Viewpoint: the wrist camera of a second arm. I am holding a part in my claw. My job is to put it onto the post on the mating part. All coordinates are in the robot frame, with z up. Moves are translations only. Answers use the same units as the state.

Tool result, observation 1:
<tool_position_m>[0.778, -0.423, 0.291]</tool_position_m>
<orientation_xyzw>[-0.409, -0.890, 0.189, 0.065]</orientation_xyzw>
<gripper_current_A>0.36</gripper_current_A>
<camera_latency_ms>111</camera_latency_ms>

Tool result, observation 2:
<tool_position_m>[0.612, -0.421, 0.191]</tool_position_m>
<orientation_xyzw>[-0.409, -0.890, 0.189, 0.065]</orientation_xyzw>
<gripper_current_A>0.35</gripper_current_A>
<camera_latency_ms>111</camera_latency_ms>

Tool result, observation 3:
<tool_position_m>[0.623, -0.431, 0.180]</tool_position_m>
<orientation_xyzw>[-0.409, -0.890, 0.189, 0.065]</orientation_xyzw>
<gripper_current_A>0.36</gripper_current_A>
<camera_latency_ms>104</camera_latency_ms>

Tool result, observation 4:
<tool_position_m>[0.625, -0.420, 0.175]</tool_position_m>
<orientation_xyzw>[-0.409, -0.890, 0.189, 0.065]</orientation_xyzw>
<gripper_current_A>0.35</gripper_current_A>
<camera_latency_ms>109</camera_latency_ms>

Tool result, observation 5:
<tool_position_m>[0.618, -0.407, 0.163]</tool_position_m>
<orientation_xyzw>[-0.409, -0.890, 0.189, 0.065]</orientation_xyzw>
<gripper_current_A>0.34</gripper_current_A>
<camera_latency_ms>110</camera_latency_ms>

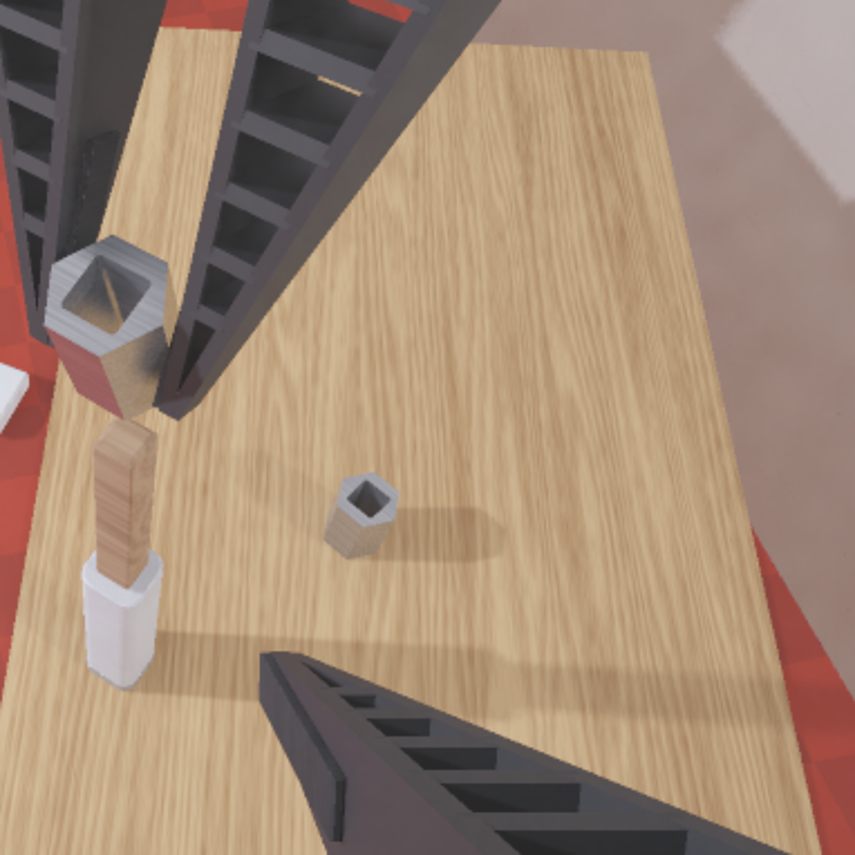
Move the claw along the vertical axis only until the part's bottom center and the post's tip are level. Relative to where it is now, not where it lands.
[0.000, 0.000, -0.028]
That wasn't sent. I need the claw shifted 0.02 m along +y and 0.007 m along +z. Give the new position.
[0.618, -0.387, 0.170]
